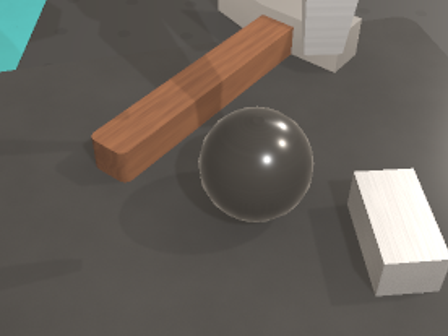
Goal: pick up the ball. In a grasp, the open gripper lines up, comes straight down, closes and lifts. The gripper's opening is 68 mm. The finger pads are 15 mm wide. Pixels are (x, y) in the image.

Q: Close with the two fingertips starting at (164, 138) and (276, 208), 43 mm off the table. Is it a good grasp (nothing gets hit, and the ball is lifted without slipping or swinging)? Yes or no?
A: No
